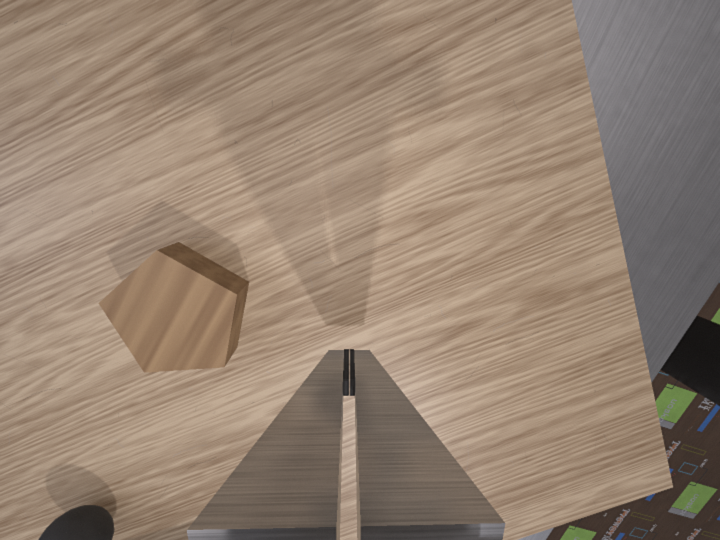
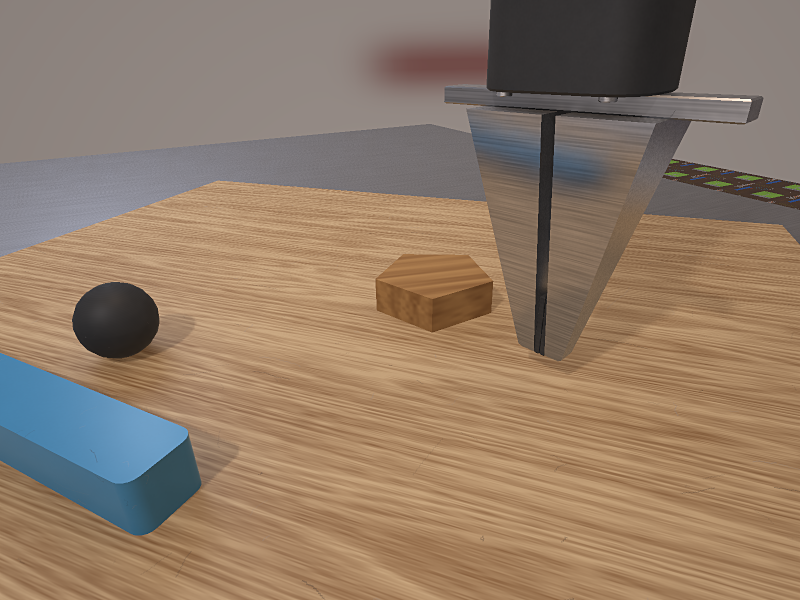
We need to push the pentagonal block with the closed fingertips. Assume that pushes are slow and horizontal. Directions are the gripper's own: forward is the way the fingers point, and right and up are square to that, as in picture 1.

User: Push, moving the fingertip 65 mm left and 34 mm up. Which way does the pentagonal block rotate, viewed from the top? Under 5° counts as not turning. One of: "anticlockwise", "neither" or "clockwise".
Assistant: anticlockwise

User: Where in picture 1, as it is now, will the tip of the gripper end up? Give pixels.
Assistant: (203, 288)

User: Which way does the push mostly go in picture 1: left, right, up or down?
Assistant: left

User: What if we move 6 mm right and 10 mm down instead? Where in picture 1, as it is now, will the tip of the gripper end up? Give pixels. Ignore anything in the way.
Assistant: (362, 373)

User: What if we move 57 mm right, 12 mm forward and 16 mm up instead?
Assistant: (462, 314)
